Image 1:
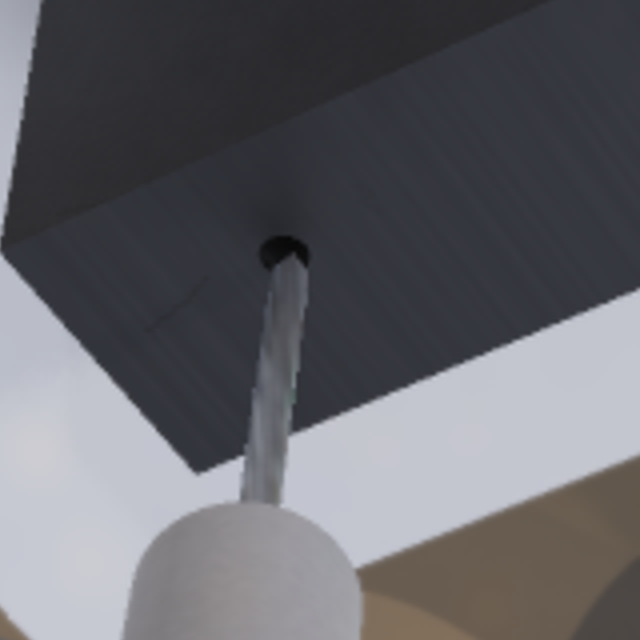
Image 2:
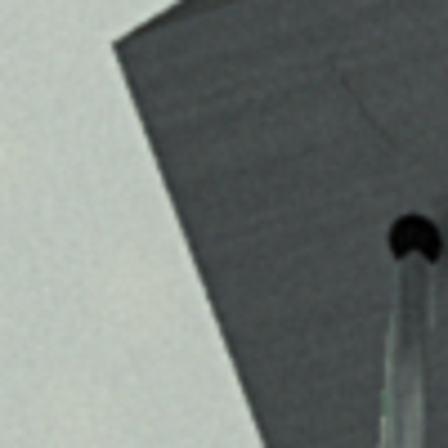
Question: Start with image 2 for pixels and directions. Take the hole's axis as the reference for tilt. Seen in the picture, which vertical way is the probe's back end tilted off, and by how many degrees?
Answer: Down, 4°

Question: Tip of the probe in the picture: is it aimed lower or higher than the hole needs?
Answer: higher

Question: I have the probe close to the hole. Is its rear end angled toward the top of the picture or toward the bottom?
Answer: Bottom

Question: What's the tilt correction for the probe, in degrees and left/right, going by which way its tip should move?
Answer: 17° right

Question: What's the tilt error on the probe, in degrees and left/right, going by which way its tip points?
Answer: 17° left
